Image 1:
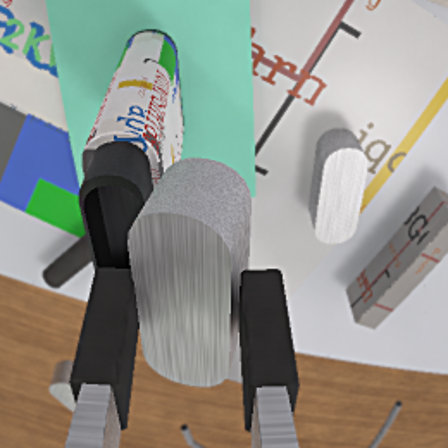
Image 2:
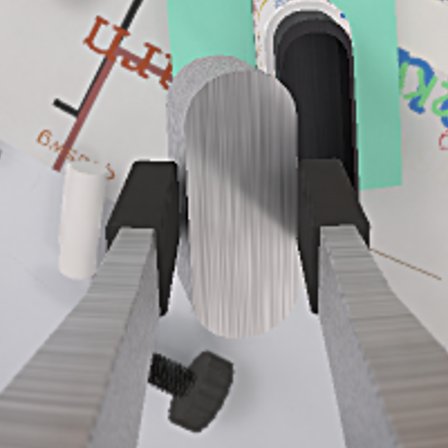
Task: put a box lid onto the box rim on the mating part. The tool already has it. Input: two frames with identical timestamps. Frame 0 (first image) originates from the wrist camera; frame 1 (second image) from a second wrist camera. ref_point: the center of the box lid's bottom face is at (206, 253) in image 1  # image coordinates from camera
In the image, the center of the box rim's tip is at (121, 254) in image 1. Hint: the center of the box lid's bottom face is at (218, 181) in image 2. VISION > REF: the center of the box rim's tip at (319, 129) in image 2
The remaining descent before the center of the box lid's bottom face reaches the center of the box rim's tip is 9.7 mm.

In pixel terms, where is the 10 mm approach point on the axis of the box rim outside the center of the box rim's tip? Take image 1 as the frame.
(116, 278)

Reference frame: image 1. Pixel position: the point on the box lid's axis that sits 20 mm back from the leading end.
(184, 308)

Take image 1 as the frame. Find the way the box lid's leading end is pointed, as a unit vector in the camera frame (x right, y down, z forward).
[0.26, -0.43, 0.87]

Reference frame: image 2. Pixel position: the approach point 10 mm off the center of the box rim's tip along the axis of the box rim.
(325, 141)

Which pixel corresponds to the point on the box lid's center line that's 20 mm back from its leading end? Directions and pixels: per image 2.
(242, 210)

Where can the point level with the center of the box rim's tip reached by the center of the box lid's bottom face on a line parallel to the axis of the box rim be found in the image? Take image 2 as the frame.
(219, 167)

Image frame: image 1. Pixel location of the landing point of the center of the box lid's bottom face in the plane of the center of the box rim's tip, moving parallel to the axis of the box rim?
(206, 230)

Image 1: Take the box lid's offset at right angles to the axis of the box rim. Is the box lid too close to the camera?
Yes.

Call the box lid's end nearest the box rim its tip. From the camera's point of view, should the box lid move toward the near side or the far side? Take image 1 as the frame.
Toward the far side.

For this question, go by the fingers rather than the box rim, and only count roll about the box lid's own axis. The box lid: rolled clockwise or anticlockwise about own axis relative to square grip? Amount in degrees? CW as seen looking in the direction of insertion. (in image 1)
anticlockwise, 1°

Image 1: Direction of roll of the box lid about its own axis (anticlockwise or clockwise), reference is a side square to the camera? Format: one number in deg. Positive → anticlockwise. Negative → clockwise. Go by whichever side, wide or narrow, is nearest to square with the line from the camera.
17

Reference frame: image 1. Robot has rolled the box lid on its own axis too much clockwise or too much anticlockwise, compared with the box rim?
clockwise

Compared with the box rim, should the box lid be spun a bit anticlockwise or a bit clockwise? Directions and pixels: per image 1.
anticlockwise

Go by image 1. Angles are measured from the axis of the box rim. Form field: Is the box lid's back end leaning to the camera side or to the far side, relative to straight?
The back end leans 3° to the far side.

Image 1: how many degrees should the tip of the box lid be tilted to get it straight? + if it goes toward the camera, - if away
-3°
